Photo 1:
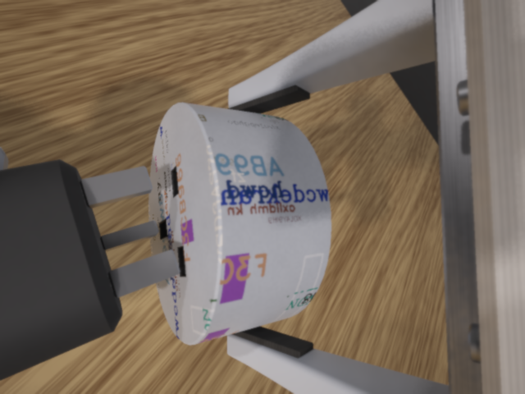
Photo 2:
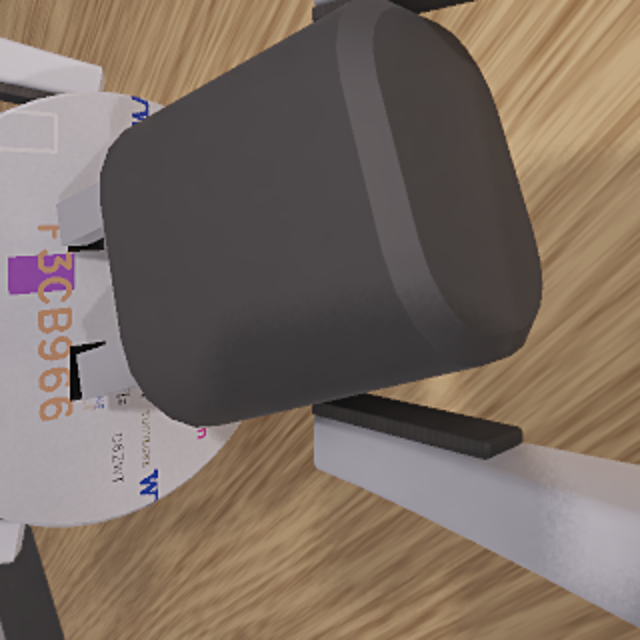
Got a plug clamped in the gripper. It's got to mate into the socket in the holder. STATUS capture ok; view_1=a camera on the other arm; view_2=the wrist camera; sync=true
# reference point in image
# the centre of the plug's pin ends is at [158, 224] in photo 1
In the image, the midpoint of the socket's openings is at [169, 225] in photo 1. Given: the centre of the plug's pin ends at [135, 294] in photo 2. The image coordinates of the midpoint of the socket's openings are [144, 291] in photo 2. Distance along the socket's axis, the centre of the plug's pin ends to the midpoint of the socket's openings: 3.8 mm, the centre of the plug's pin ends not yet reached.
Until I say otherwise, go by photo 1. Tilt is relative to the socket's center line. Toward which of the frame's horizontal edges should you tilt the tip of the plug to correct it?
Toward the bottom edge
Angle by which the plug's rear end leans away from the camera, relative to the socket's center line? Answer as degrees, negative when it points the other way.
6
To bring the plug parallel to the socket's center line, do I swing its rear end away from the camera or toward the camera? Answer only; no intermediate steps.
Toward
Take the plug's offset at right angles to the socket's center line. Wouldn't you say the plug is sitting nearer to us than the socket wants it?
Yes
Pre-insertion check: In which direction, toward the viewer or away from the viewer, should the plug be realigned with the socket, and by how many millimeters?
Away from the viewer, 3.8 mm
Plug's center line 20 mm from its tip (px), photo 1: [79, 249]
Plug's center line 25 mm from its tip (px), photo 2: [247, 250]
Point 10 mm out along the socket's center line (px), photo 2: [178, 291]
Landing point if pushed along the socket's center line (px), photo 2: [122, 294]
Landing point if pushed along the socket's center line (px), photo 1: [172, 223]
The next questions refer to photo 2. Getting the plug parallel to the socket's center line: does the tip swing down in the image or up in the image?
Up
